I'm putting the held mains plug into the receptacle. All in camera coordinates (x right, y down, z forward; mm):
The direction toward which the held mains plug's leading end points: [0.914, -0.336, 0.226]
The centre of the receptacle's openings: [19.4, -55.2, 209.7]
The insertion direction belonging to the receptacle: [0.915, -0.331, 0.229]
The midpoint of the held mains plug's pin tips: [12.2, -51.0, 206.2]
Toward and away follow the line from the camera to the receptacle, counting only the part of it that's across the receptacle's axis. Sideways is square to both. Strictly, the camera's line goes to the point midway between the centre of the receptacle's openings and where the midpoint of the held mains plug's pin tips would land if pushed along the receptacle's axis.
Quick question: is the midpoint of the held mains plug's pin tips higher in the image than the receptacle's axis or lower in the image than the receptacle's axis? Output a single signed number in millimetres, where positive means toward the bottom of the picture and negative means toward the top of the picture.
1.1
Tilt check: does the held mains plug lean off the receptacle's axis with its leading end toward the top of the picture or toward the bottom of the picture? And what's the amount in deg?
0°
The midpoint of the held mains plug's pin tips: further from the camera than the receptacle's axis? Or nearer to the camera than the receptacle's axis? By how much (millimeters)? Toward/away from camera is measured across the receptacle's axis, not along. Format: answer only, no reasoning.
1.9 mm nearer
